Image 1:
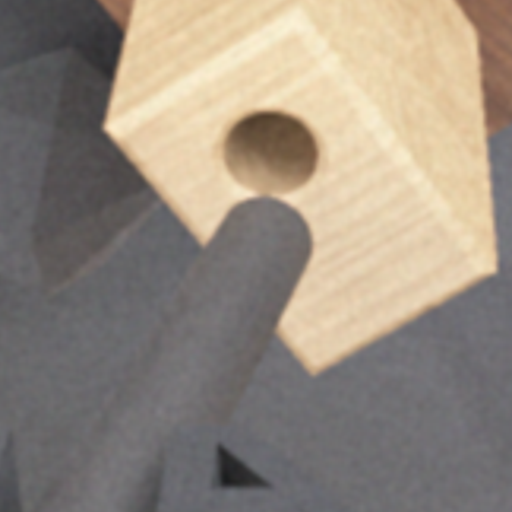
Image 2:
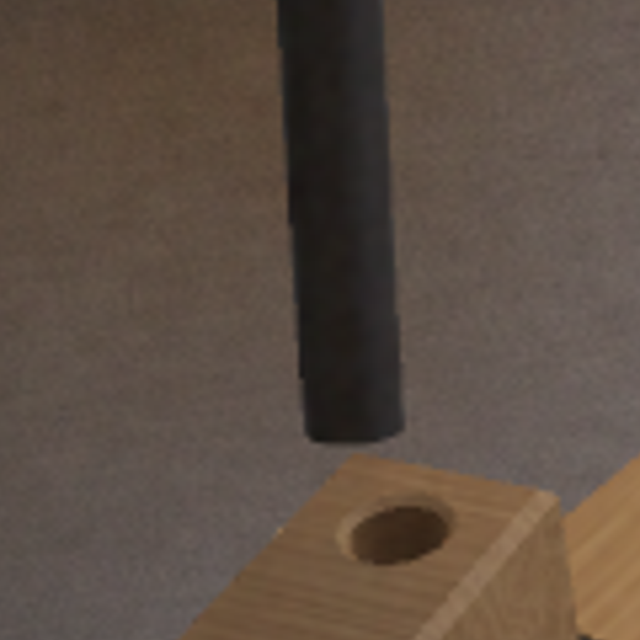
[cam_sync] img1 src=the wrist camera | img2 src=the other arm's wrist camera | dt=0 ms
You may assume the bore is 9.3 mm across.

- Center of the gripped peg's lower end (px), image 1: [265, 241]
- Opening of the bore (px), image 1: [270, 158]
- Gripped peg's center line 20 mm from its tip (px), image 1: [216, 327]
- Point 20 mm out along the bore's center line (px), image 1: [260, 268]
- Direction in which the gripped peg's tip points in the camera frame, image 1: [0.11, -0.40, 0.91]
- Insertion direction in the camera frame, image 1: [-0.04, -0.56, 0.83]
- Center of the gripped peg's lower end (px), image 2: [354, 428]
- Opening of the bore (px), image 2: [396, 528]
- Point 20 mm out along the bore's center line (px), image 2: [362, 339]
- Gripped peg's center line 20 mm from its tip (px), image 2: [340, 207]
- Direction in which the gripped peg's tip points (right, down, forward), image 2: [-0.01, 0.92, 0.40]
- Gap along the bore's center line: 12 mm
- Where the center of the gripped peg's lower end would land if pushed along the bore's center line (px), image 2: [375, 537]
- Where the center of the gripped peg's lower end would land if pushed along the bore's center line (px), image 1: [271, 178]

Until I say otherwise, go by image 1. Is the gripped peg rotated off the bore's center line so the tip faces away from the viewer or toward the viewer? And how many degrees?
8.7 degrees away

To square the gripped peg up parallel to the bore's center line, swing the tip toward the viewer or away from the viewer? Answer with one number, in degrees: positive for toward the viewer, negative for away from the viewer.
8.7

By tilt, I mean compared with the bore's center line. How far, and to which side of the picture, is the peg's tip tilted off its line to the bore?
9.8° to the right

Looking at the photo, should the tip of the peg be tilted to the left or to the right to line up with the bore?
To the left.

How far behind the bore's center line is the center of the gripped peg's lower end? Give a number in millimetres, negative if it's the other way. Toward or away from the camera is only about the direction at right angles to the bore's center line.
2

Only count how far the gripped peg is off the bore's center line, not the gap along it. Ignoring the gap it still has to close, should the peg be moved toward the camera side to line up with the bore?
Yes

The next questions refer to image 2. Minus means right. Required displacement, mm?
-2 mm

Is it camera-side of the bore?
Yes.

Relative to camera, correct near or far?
Far
